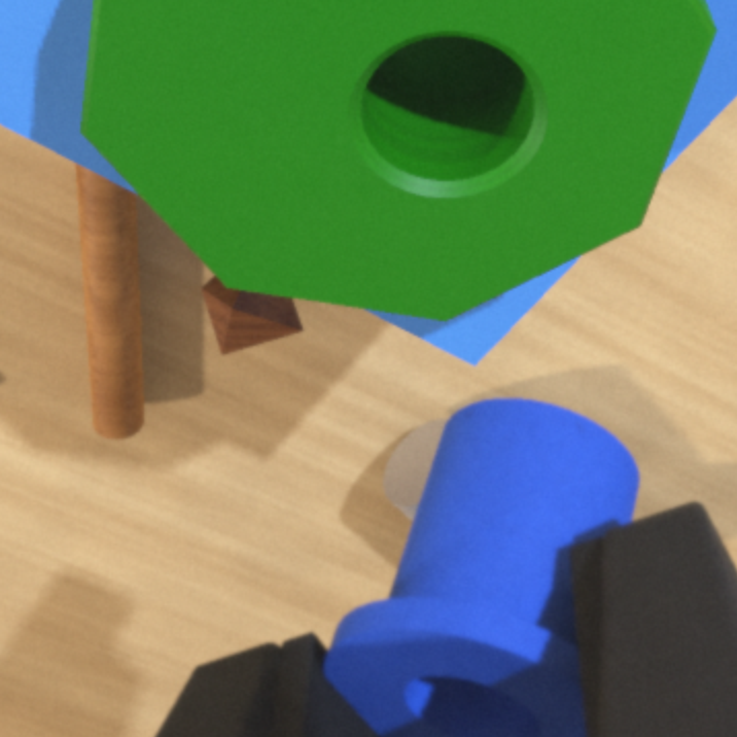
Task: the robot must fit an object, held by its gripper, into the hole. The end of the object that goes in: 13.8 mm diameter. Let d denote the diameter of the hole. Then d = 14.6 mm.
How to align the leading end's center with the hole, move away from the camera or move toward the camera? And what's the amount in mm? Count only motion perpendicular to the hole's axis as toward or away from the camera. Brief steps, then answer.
Leading end at (539, 461), hole at (448, 117)
Gap along the axis ≈ 30.8 mm
Pushed straight in, it lands at (508, 193)
Its miss has a component of 80.9 px away from the camera
Scale that way ≈ 9.64 px/mm
Offset = 80.9 / 9.64 = 8.4 mm
So: toward, 8.4 mm
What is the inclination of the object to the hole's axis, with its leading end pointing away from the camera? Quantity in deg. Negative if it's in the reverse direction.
-8
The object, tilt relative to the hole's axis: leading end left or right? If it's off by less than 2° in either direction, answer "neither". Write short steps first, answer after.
Leading end at (539, 461)
10 mm back along its center line: (504, 591)
If it were straight, that would be at (552, 581)
The difference has a component of 48.7 px left
At about 15.82 px/mm, that's 48.7 / 15.82 = 3.1 mm
Its back end leans asin(3.1 / 10) = 18° that way, so its leading end points right
So: right
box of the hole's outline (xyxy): [361, 42, 535, 188]
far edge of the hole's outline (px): (455, 187)
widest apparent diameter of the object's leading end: 203 px
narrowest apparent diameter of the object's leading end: 111 px
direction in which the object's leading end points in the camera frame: [0.28, -0.68, 0.68]
